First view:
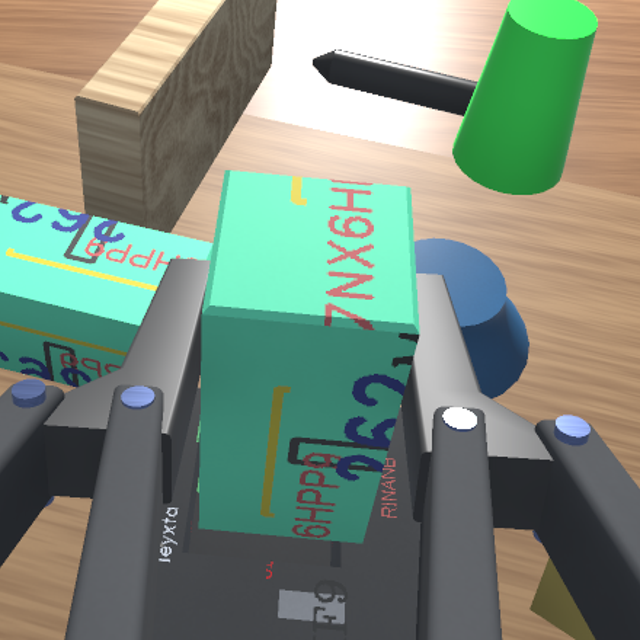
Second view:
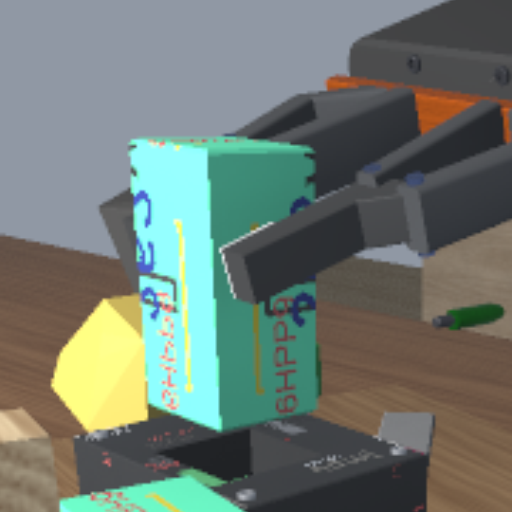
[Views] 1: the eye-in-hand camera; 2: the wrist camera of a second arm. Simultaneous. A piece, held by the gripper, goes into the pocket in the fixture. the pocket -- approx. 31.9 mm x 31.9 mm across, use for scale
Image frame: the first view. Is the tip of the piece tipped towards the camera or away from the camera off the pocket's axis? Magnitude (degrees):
away, 1°

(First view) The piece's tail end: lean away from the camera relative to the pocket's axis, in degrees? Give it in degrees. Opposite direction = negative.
-1

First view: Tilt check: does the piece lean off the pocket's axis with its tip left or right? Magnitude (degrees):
0°

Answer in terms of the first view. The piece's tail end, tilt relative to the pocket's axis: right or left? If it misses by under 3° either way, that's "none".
none

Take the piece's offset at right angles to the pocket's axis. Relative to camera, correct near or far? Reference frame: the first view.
Far

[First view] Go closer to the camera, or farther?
Farther.

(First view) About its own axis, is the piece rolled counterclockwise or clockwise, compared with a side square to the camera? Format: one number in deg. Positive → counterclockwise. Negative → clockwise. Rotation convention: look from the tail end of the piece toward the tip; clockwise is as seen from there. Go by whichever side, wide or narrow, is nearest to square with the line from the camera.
+3
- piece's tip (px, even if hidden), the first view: (285, 465)
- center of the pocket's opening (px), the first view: (267, 488)
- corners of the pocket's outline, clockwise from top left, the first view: (201, 417), (342, 431), (341, 567), (182, 552)
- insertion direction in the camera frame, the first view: [-0.07, 0.74, 0.67]
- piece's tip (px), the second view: (233, 409)
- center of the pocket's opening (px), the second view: (239, 453)
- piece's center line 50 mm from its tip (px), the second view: (224, 211)
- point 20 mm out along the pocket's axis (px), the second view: (234, 380)
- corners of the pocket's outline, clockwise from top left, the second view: (154, 452), (250, 428), (323, 455), (226, 482)
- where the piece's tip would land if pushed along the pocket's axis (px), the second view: (235, 450)
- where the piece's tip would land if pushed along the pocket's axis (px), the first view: (280, 494)

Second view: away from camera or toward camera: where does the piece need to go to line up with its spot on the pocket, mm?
toward camera, 3.1 mm

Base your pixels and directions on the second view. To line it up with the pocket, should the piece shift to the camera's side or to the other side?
the camera's side

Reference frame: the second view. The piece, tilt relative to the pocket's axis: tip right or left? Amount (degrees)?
left, 1°
